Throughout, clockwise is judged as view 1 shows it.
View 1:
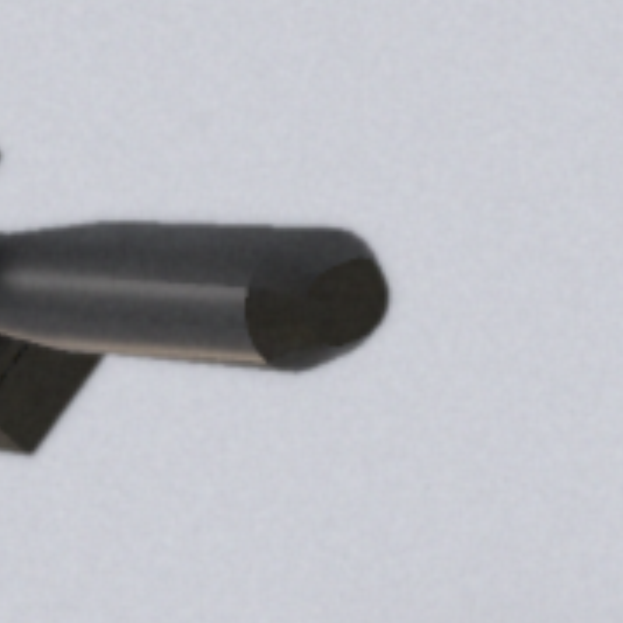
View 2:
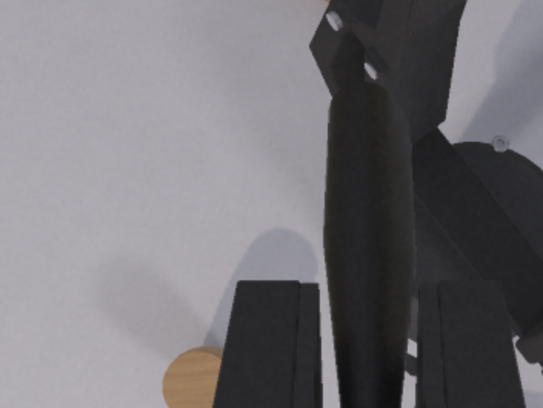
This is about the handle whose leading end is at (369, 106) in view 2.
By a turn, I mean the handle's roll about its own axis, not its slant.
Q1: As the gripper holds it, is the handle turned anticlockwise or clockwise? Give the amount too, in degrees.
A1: 31.5° clockwise
